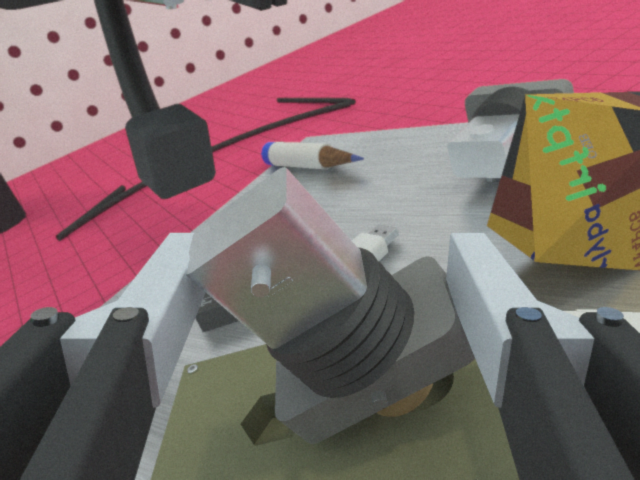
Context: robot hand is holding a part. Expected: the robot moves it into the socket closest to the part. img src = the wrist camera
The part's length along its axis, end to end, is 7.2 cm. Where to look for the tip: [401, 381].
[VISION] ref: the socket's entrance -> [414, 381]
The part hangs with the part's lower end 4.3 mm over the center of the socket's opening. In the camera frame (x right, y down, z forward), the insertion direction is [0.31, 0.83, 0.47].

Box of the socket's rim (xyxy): [376, 353, 453, 411]
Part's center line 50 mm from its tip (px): [295, 277]
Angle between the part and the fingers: 80 deg
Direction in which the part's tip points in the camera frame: [0.60, 0.64, 0.48]
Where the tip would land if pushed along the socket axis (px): [405, 392]
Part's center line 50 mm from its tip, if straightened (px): [353, 239]
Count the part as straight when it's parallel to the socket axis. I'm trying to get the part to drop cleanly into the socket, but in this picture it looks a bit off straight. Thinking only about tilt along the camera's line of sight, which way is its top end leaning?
Toward the camera
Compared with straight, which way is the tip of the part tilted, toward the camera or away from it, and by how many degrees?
Away from the camera, 4°
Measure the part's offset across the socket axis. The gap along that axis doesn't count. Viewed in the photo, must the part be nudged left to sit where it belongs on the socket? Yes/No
No
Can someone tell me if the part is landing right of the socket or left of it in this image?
It's landing left of it.
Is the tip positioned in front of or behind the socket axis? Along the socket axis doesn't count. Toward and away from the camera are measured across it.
In front
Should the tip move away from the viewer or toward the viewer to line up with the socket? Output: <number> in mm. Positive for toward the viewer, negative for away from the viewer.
-3.2
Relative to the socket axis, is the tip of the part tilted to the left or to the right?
Right
